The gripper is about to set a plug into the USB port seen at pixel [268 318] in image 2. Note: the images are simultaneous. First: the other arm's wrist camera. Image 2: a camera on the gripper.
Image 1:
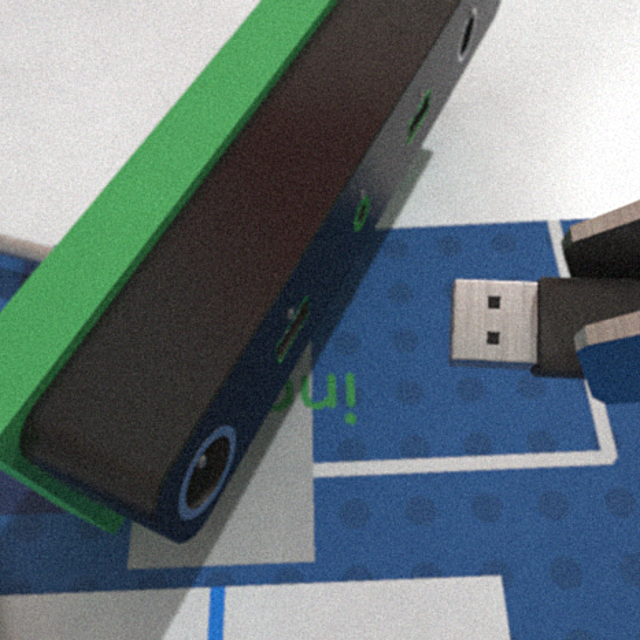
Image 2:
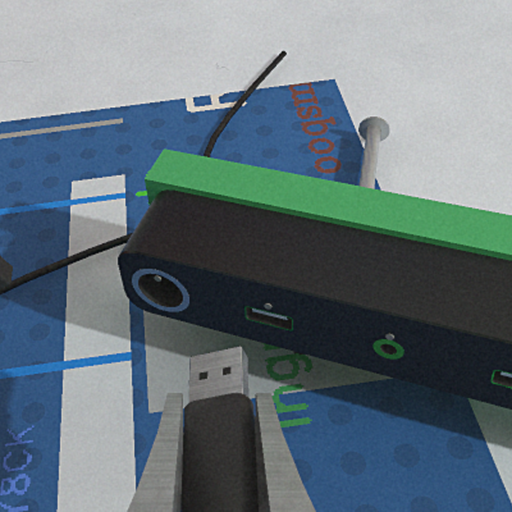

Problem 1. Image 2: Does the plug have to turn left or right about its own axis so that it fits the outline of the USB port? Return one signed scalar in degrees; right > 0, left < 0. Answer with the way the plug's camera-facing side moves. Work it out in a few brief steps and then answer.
Across its leading end, its midline runs from (192, 362) to (244, 351)
Matched to the USB port, that would run from (191, 357) to (245, 355)
So it's rolled about 15° left
Answer: 15
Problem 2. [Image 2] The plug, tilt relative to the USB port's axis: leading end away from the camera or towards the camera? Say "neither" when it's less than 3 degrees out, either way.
Away
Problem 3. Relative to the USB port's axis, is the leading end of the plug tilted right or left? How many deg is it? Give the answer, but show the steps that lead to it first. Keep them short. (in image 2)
Leading end at (218, 356)
30 mm back along its center line: (219, 490)
If it were straight, that would be at (163, 482)
The difference has a component of 54.7 px right
At about 5.29 px/mm, that's 54.7 / 5.29 = 10.3 mm
Its rear end leans asin(10.3 / 30) = 20° that way, so its leading end points left
Answer: 20 degrees left
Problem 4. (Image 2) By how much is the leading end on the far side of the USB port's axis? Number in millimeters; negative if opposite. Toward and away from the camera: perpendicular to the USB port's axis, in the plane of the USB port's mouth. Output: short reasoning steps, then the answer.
Image 2: leading end at (218, 356), USB port at (268, 318)
Image 1: leading end at (451, 323), USB port at (293, 329)
Let g be the gap along the axis, d the offset away from image 2's camera, and s the offset to the right in image 2
s ≈ -7.5 mm
In image 2 it looks 11.9 mm out along the axis: 0.82 g + 0.57 d + 0.01 s = 11.9
In image 1 it looks -9.4 mm across the axis (down is positive): 0.69 d - 0.72 s = -9.4
Solving: g = 29.5 mm, d = -21.4 mm
Answer: -21.4
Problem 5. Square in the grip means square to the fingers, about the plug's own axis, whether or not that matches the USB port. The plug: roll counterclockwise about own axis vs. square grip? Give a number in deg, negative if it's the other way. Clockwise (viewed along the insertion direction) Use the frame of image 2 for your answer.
20
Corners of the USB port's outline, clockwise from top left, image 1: (306, 297), (308, 312), (279, 362), (275, 349)
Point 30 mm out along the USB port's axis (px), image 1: (439, 387)
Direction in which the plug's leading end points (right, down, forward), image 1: [-1.00, -0.05, 0.07]
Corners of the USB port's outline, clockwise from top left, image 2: (245, 306), (291, 318), (291, 330), (246, 318)
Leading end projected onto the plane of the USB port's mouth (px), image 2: (261, 259)
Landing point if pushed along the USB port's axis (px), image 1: (273, 258)
